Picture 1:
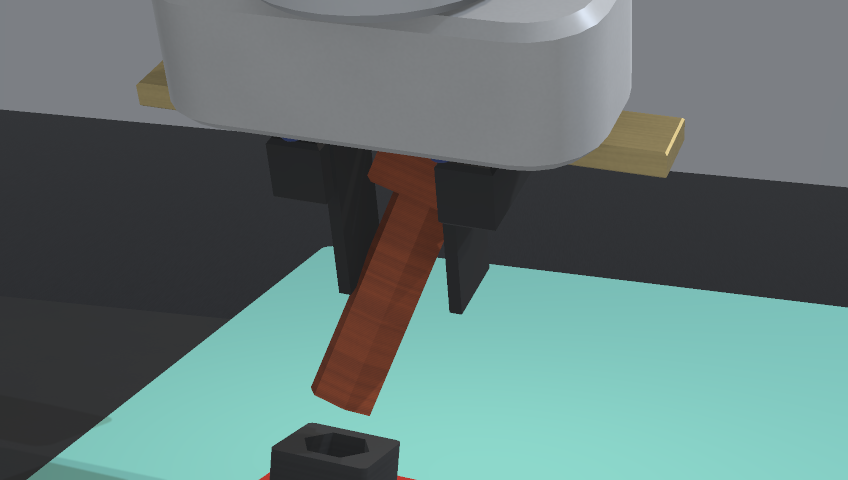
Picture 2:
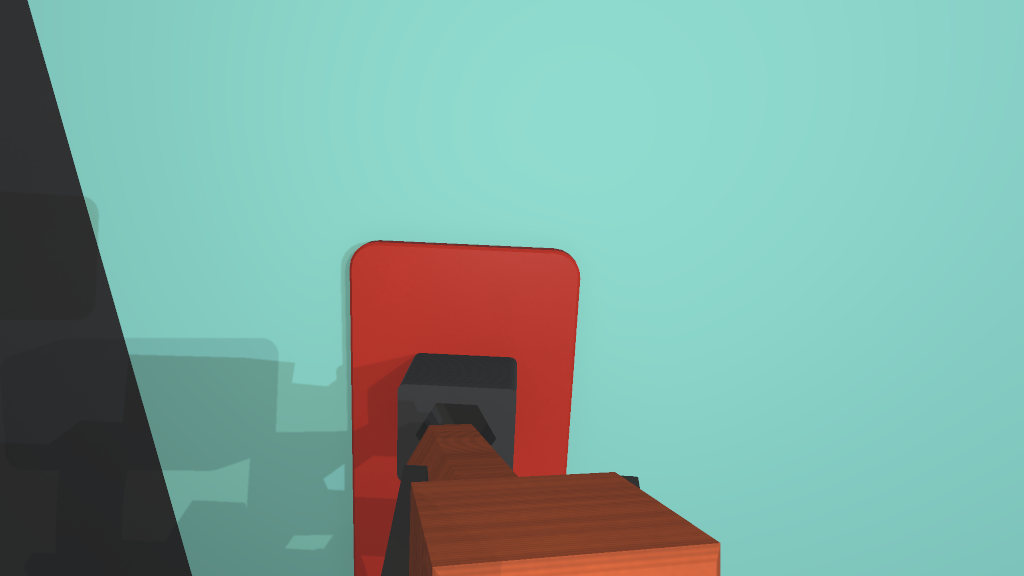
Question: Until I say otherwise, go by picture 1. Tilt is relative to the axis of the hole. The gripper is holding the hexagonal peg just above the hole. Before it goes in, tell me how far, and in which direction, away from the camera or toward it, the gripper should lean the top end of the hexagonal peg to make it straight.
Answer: 9 degrees, toward the camera
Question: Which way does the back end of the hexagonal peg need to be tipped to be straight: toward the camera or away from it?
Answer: The back end needs to be tipped toward the camera.
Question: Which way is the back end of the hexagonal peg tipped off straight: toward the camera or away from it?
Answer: The back end is tipped away from the camera.
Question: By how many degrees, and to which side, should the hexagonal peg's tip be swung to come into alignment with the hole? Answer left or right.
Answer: 19 degrees, right
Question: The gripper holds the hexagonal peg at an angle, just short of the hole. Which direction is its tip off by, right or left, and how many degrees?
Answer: Left, 19 degrees
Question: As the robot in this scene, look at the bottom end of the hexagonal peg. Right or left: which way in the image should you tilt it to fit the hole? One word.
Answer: right
